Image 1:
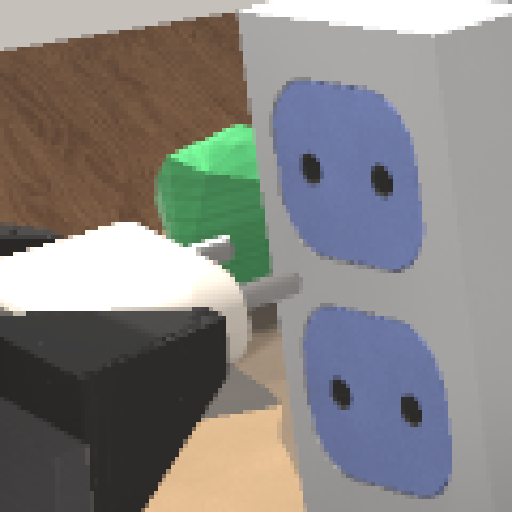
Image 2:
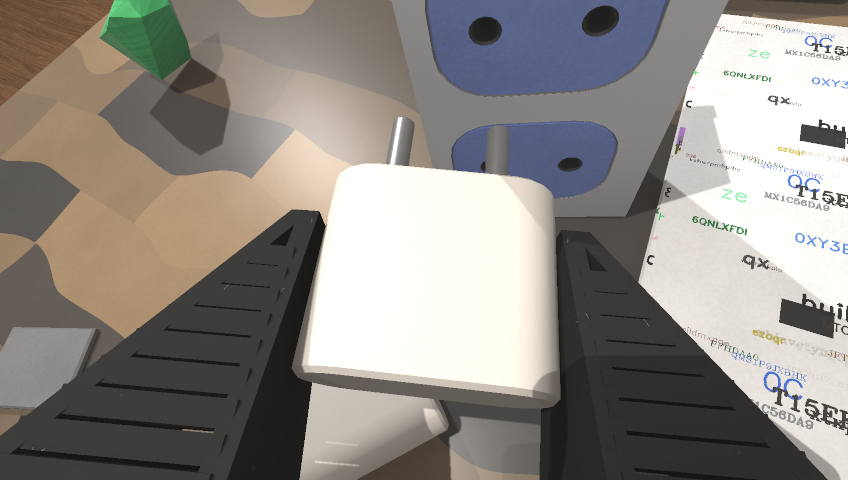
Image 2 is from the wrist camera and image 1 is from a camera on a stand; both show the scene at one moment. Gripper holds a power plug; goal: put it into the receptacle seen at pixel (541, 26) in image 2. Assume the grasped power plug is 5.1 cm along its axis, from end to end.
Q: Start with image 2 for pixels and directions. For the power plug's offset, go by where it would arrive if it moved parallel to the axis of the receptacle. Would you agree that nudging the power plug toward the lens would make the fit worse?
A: No
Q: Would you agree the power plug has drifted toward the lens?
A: No
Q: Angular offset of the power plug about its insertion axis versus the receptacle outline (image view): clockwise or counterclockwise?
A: clockwise
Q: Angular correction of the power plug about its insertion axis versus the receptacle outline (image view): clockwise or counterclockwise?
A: counterclockwise
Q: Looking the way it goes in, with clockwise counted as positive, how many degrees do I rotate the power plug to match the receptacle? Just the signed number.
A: -10.1
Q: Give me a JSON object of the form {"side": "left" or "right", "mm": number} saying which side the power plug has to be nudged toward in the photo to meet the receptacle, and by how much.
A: {"side": "right", "mm": 16.0}
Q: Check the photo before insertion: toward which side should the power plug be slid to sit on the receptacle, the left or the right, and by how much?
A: The right, 16.0 mm
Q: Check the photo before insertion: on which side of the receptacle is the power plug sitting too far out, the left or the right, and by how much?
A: The left, 16.0 mm
